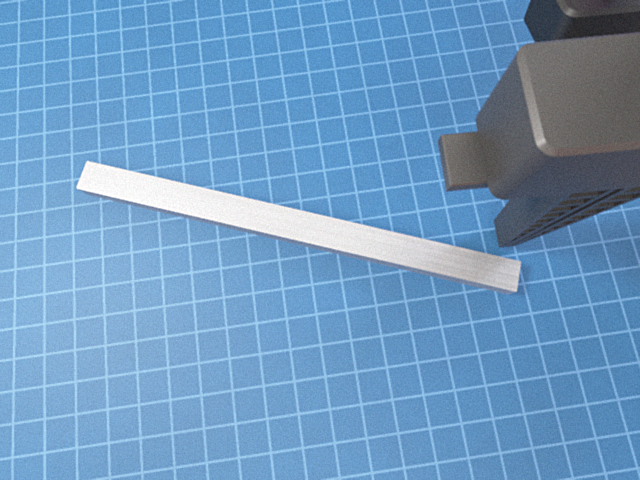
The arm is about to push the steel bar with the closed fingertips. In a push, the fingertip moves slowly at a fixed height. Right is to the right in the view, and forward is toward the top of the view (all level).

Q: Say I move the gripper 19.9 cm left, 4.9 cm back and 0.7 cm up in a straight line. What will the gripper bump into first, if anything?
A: The steel bar
